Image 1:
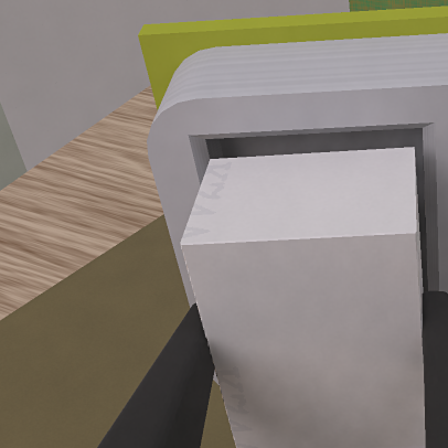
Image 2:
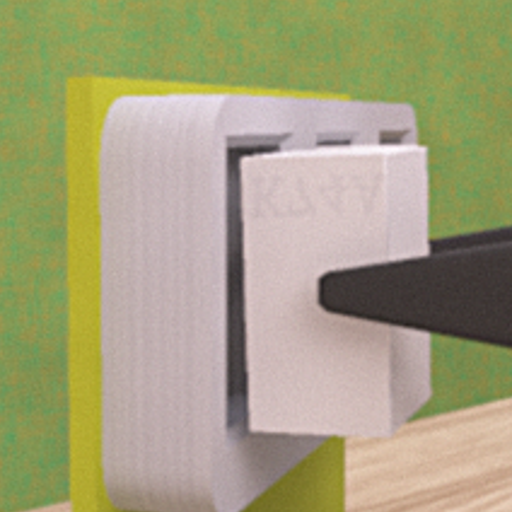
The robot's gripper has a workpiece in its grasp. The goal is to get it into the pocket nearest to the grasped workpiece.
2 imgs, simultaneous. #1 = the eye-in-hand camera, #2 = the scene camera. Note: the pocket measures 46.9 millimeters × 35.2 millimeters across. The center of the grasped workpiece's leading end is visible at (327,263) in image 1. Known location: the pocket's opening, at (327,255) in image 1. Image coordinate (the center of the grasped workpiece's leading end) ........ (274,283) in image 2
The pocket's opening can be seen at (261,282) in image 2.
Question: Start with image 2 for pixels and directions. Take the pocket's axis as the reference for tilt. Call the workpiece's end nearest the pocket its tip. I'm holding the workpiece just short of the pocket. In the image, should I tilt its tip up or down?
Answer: Up
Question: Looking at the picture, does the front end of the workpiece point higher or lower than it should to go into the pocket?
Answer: lower
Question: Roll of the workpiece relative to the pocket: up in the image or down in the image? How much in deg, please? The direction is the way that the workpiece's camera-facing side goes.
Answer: down, 1°
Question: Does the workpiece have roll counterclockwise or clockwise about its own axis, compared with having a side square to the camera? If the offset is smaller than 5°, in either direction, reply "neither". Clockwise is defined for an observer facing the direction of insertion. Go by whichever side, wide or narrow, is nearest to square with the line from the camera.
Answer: counterclockwise
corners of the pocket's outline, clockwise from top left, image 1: (203,145), (422,134), (430,346), (250,352)
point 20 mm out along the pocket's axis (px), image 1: (319,333)
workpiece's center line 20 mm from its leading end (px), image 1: (318,341)
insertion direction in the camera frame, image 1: [0.02, -0.64, 0.77]
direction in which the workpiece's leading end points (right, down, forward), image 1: [0.03, -0.61, 0.79]
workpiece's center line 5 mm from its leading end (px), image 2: (302,283)
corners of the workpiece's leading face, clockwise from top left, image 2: (240,157), (296,150), (303,392), (248,430)
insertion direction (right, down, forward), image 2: [-0.92, -0.04, 0.38]
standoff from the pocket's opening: 2.2 mm
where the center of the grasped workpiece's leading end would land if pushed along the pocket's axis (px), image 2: (262,283)
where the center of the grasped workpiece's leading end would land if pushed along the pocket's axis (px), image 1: (328,255)
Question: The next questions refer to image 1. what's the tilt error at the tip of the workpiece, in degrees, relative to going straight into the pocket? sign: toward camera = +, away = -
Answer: -2°
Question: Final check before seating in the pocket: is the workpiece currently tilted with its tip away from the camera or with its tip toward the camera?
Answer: It is tilted with its tip 2° away from the camera.
